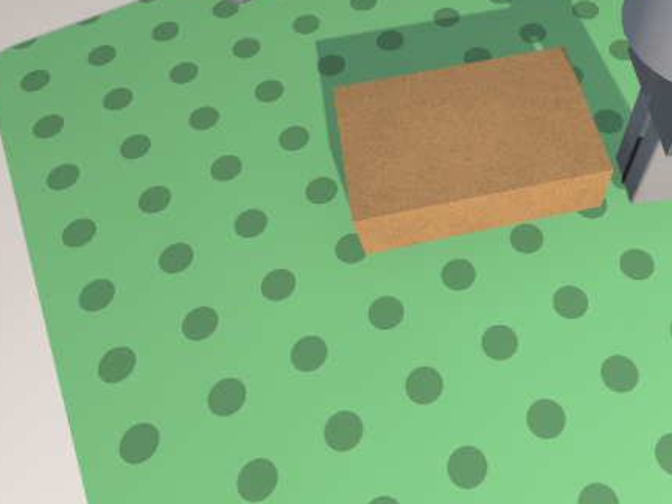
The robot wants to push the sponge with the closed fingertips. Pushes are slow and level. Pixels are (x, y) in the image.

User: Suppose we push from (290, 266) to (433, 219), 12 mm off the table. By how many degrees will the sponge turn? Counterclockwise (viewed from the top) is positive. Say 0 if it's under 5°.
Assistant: 14
